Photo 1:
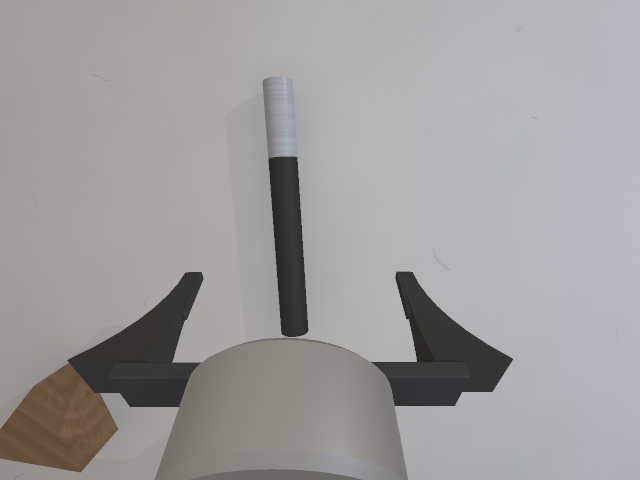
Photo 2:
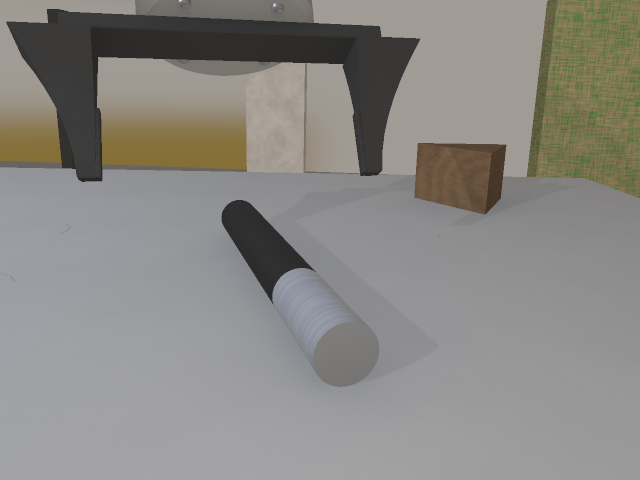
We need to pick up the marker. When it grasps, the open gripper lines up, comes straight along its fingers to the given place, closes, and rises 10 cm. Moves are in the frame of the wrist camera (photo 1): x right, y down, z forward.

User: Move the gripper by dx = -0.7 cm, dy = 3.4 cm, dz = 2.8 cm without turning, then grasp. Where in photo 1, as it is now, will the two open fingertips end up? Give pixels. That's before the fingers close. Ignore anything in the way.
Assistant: (209, 328) and (372, 327)

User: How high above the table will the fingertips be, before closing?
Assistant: 0.9 cm

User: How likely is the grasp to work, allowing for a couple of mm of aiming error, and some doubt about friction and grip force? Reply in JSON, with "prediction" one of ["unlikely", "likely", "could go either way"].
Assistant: {"prediction": "could go either way"}

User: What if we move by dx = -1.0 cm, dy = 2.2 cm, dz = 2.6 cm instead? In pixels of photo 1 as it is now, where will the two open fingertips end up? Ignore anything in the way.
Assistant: (202, 307) and (368, 307)

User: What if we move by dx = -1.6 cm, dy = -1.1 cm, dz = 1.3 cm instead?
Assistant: (181, 252) and (359, 251)

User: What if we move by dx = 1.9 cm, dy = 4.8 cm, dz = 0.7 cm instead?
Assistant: (244, 366) and (429, 366)
